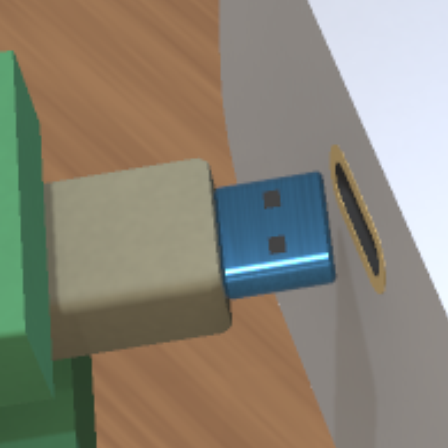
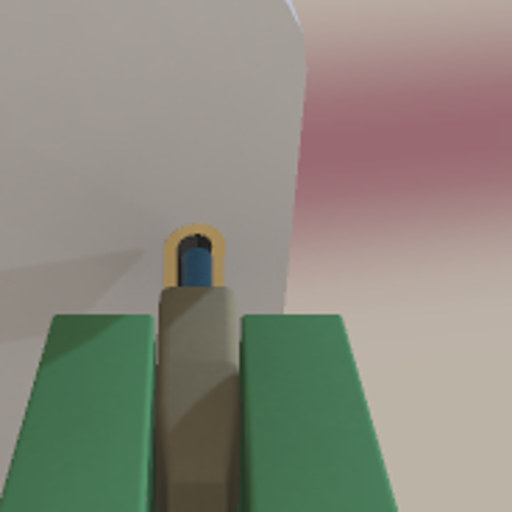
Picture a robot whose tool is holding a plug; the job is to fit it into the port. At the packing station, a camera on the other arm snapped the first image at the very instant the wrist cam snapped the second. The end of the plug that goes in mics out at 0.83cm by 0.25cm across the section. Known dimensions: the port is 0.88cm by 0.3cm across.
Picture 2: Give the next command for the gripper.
Swing the plug's rear end 7° right and 14° farther from the camera, pivoting on its leading end. Then push it straight in.
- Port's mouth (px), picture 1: (357, 218)
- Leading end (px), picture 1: (329, 226)
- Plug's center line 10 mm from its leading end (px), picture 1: (173, 251)
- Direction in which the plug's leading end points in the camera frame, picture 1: [0.99, -0.14, -0.08]
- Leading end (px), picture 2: (197, 287)
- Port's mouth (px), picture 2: (194, 271)
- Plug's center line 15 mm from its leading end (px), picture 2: (197, 402)
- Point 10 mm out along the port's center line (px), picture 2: (213, 361)
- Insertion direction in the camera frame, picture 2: [-0.16, -0.70, 0.70]
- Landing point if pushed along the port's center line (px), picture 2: (194, 271)
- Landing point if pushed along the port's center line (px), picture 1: (357, 219)
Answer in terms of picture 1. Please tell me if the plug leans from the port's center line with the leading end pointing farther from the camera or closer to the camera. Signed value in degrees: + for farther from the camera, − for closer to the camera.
-15
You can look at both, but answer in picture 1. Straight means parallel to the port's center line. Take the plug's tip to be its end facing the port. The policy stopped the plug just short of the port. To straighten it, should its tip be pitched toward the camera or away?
Its tip should be pitched away from the camera.
